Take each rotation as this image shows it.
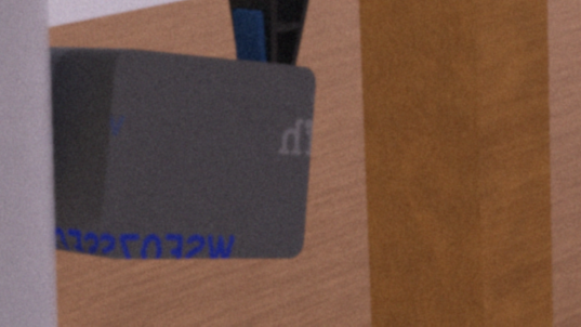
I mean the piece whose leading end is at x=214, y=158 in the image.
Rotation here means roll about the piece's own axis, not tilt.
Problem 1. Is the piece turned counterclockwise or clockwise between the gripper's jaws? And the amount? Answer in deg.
clockwise, 15 degrees
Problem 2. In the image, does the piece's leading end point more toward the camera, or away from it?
toward
